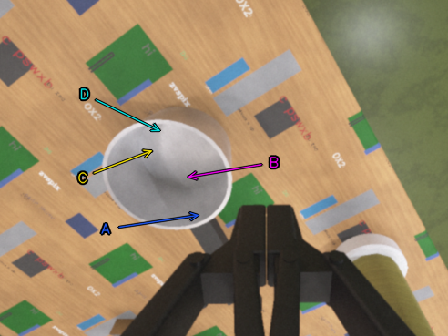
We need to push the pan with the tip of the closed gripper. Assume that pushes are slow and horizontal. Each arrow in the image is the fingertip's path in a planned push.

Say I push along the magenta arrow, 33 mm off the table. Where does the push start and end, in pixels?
From (261, 164) to (188, 176)

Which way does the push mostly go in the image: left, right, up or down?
left

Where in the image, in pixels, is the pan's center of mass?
(184, 171)

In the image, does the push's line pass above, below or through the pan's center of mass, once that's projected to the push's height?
Through it

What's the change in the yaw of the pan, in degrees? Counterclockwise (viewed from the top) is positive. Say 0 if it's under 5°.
0
